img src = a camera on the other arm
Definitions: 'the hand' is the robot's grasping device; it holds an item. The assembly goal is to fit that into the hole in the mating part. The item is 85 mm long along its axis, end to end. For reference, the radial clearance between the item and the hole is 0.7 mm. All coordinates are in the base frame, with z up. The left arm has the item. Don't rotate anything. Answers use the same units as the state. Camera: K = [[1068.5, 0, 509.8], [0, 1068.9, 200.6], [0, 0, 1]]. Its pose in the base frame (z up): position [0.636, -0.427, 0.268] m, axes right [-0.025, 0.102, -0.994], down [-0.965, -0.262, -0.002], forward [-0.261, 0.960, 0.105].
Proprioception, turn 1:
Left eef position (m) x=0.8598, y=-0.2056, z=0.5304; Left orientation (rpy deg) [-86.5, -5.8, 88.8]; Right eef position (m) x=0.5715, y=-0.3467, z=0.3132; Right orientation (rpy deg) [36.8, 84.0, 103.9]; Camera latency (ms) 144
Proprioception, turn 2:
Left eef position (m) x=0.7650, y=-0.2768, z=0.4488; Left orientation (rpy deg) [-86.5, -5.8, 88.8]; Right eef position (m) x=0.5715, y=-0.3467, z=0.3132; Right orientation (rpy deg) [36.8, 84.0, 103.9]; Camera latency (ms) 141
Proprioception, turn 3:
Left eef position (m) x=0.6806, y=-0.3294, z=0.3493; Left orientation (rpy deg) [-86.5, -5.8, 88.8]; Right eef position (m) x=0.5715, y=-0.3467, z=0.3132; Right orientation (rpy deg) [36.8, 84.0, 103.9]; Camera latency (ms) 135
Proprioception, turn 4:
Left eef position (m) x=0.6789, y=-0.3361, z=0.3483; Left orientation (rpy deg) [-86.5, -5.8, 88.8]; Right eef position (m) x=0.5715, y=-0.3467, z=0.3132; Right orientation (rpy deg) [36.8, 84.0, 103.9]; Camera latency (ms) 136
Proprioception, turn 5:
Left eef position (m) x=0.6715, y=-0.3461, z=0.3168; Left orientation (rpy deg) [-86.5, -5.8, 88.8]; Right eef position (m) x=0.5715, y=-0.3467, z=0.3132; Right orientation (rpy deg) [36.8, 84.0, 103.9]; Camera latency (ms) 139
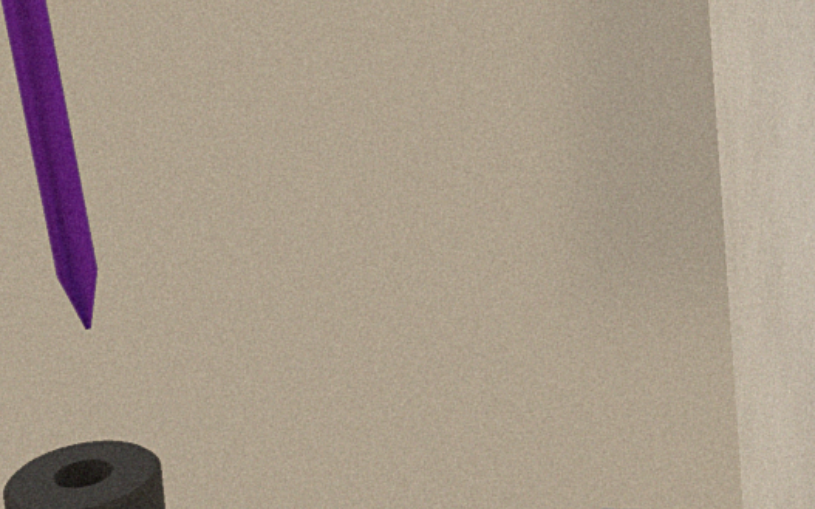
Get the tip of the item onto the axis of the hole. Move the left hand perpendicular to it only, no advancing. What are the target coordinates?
x=0.6715, y=-0.3490, z=0.3170
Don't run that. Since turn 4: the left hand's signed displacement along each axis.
x=-0.0074, y=-0.0100, z=-0.0315
